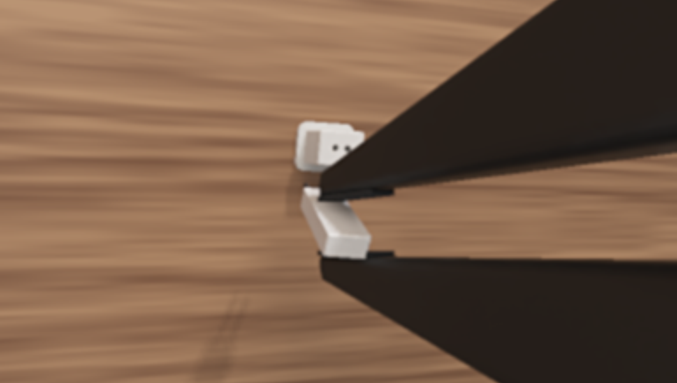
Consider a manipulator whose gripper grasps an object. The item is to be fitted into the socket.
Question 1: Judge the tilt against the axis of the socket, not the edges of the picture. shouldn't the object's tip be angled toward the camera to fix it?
yes
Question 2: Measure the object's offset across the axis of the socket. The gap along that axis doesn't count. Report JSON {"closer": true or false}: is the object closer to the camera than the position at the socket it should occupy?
{"closer": true}
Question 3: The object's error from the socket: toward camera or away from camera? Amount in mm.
Toward camera, 12.0 mm.
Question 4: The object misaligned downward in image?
Yes
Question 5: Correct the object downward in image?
No
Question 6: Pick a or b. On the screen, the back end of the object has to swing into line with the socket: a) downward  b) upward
b
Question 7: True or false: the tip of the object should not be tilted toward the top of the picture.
True
